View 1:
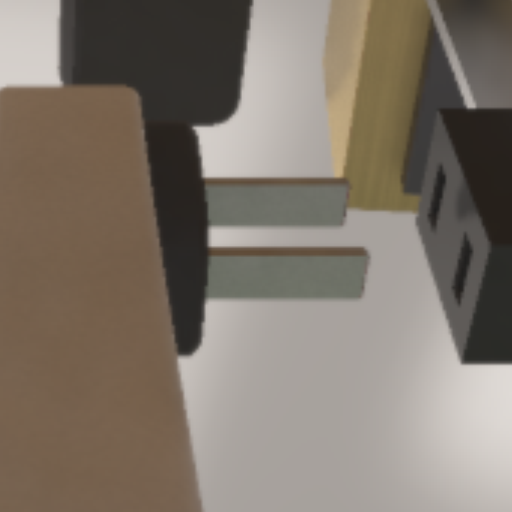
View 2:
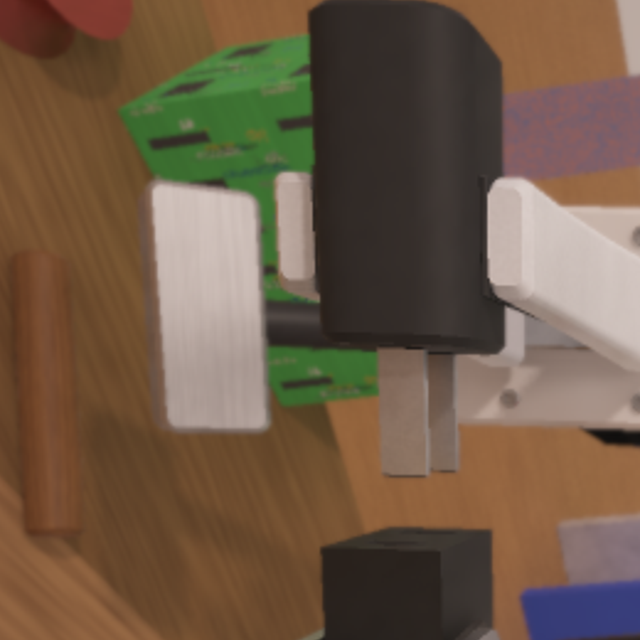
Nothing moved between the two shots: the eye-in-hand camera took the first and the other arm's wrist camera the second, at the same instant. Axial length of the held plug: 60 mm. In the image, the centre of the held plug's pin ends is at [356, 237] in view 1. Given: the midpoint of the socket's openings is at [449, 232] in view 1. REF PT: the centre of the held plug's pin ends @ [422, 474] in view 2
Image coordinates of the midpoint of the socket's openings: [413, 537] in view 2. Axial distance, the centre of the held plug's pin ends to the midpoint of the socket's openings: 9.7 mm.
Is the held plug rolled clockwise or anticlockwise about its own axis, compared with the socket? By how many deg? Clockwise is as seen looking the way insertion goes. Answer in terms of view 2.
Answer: 0°
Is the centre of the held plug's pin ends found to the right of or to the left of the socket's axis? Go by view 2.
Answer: Right
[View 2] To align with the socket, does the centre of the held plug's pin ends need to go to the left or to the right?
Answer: Left
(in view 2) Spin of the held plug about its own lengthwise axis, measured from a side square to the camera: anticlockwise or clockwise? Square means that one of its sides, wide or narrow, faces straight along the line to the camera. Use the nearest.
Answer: Clockwise
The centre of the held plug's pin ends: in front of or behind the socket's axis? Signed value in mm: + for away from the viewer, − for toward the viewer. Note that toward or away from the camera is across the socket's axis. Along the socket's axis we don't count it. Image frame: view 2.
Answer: -3
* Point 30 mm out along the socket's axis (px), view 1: [179, 232]
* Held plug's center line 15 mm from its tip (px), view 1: [224, 237]
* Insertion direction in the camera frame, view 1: [1.00, 0.00, 0.00]
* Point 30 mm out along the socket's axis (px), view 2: [407, 333]
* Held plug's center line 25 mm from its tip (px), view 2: [417, 299]
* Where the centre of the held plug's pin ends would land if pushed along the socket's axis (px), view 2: [424, 539]
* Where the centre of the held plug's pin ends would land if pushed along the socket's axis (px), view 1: [441, 237]
